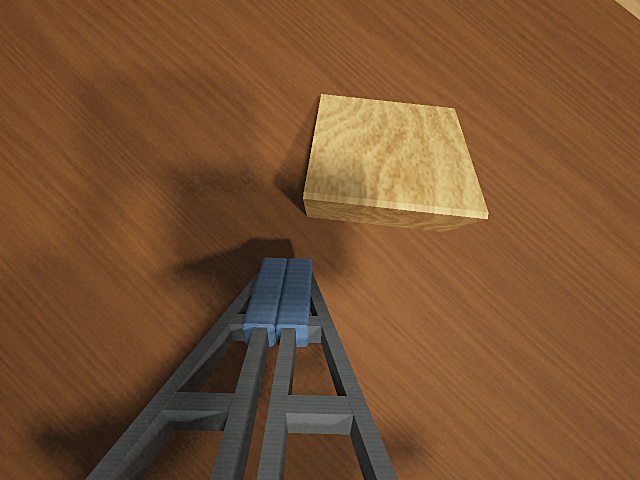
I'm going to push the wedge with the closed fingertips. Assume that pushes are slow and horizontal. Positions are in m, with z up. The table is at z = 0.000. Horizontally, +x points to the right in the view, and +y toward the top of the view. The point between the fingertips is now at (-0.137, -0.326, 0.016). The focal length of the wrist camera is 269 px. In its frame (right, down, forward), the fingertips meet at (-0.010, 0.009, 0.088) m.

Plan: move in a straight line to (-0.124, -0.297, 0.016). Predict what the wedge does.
It slides, and turns clockwise by about 15° (seen from above).

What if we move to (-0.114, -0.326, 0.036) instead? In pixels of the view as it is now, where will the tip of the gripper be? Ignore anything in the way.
(370, 267)

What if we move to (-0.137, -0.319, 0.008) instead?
(290, 246)

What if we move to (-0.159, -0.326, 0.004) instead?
(231, 267)

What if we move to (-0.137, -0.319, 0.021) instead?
(286, 245)
